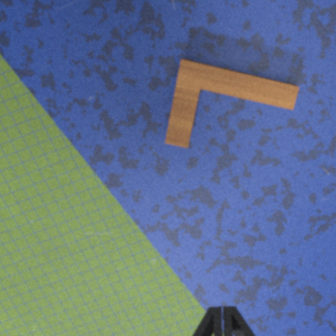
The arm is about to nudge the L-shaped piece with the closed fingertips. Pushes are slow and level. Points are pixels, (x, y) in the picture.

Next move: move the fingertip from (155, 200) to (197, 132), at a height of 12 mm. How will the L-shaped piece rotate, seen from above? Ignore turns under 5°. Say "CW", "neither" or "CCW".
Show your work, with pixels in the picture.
In the picture, it goes mostly up.
The center of mass is at (218, 94).
The push's line passes through the center of mass.
Pushing up, through the center of mass, slides it with almost no turn.
Answer: neither
